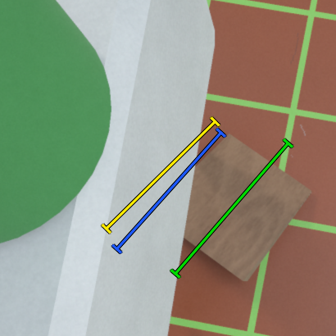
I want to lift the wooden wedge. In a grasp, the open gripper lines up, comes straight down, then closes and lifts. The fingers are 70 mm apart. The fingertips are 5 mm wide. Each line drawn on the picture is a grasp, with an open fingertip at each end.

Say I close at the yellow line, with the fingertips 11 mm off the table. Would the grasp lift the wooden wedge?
No.
